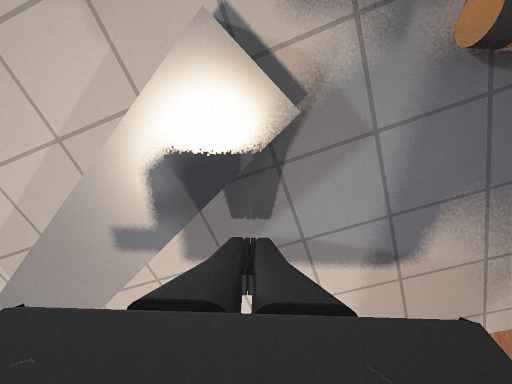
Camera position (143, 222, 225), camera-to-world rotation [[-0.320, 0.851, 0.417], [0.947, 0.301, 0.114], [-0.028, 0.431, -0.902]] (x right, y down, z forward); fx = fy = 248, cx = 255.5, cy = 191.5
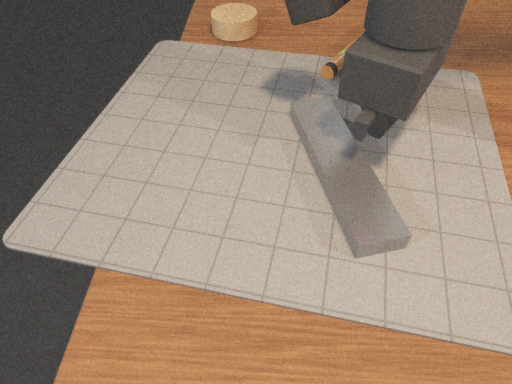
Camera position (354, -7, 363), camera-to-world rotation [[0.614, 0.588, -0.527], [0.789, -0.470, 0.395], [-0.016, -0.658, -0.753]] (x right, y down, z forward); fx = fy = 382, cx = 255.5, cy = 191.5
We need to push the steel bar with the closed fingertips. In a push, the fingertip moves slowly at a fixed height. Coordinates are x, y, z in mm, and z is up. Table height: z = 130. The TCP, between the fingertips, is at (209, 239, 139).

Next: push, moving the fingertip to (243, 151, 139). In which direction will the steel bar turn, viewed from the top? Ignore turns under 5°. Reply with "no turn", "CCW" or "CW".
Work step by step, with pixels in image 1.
The push goes from (250, 247) to (38, 250).
In image 1, it goes mostly left.
The center of mass is at (119, 223).
The push's line passes below the center of mass.
Pushing left, below the center of mass, turns it clockwise.
Answer: CW
